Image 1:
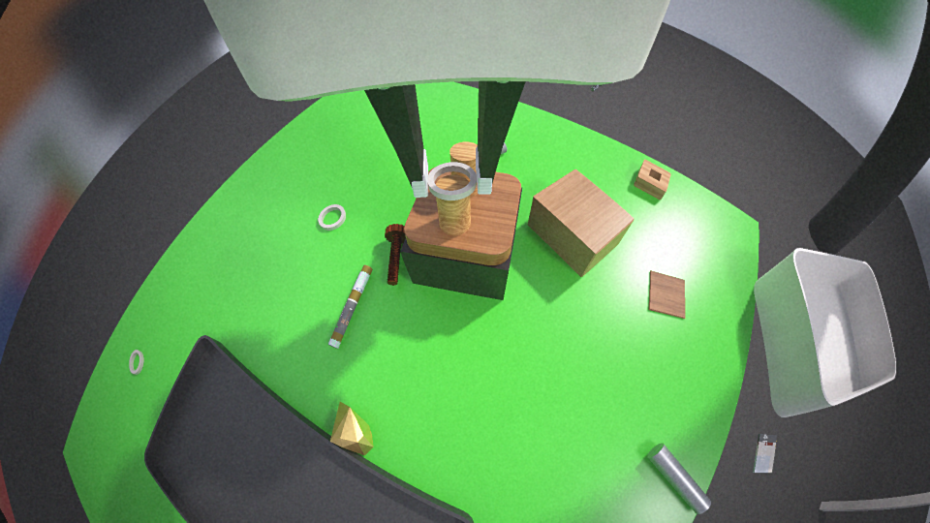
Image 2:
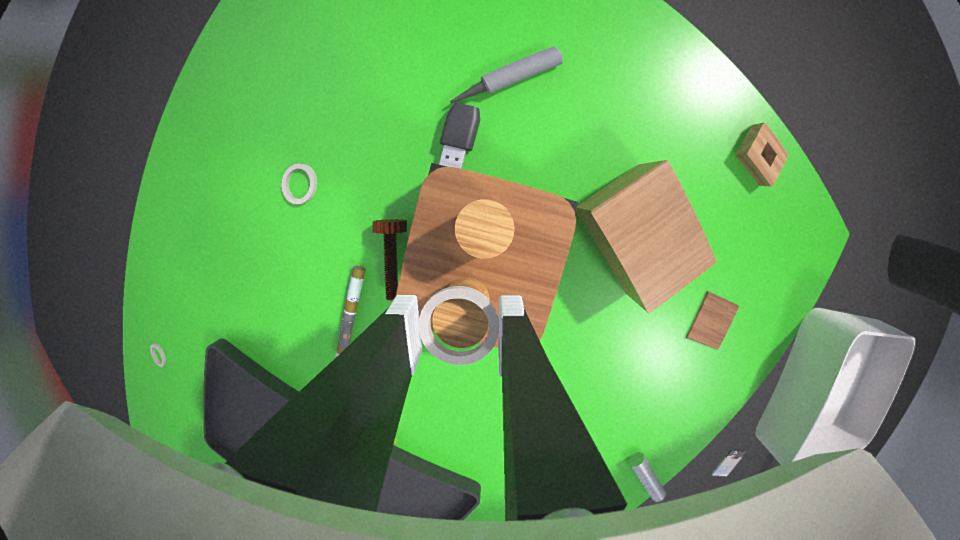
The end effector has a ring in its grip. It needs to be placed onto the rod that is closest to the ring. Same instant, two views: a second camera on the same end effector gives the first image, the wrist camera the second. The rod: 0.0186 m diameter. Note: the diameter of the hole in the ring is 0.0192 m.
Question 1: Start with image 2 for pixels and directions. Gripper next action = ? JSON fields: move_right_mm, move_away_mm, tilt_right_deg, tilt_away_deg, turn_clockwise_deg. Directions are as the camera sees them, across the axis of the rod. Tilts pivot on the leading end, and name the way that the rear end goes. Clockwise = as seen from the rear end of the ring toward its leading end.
{"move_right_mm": 0.0, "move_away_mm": -0.1, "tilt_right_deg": 0, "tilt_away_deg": 0, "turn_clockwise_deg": 0}
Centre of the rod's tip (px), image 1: x=452, y=186
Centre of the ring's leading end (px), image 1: x=452, y=183
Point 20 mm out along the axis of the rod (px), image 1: x=450, y=156
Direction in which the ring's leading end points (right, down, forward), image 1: [0.01, 0.54, 0.84]
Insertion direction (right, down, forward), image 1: [0.01, 0.54, 0.84]
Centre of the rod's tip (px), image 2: x=460, y=321
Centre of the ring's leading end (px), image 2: x=459, y=324
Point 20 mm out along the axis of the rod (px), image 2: x=453, y=344
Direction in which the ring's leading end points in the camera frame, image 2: [0.02, -0.16, 0.99]
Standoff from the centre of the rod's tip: 2.1 mm
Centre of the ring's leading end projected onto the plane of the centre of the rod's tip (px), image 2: x=460, y=322
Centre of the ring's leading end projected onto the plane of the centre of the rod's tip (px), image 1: x=452, y=186
